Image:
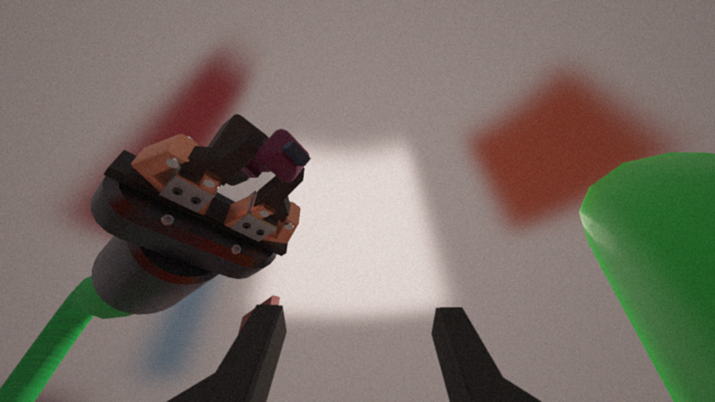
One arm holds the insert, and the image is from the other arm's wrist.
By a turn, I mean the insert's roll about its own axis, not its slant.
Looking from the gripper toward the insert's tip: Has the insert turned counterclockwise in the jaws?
Yes

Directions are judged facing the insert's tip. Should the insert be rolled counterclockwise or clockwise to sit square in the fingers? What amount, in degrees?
Counterclockwise, 9 degrees

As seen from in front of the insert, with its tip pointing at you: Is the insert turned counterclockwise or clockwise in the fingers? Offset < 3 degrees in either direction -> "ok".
Clockwise
